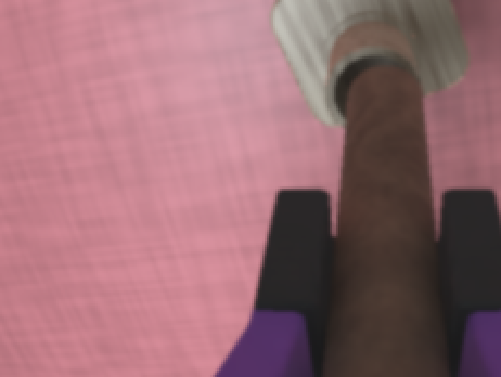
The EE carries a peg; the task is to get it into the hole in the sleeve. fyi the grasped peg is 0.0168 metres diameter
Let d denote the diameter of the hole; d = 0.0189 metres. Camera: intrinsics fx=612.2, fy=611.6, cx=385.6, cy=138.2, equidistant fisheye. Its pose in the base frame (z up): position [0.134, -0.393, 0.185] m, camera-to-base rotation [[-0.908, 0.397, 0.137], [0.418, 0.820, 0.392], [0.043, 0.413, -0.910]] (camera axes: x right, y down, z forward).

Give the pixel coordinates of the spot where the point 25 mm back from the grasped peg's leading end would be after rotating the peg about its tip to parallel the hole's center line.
[391, 145]

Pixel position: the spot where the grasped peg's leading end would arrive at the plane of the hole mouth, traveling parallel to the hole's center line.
[384, 90]

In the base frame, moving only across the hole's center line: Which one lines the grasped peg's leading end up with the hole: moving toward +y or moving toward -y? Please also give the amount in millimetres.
0.3 mm -y

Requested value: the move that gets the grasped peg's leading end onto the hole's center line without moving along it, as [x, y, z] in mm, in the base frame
[2.5, -0.3, 0.0]

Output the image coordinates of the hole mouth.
[374, 94]

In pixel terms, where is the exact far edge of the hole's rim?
[377, 130]

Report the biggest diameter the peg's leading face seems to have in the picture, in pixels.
74

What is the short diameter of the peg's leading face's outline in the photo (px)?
64

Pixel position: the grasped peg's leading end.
[385, 98]

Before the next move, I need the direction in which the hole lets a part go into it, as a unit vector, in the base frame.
[0.00, 0.00, -1.00]

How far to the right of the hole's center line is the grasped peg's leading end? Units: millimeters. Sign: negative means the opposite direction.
2.5

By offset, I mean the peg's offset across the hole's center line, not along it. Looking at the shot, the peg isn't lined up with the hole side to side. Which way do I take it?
Left

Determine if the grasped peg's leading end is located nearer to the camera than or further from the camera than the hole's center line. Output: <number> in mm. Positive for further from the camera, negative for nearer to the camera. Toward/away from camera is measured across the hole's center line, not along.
-0.6

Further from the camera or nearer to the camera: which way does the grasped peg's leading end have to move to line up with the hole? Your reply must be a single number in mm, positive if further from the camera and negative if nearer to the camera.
0.6

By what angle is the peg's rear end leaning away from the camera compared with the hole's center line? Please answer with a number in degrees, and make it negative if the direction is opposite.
9.3

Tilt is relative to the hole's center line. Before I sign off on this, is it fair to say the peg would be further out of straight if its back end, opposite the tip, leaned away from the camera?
Yes

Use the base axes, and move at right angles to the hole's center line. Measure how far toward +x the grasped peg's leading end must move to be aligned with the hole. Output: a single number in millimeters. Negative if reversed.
2.5

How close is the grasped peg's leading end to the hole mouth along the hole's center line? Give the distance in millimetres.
5.3 mm

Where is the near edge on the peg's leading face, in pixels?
[382, 65]

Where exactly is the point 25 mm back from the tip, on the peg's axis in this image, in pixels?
[385, 164]

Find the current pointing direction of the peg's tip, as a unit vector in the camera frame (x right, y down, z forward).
[0.00, -0.56, 0.83]

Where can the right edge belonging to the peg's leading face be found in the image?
[422, 96]

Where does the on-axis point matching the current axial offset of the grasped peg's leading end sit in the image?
[374, 102]

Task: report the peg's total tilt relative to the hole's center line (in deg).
9.8
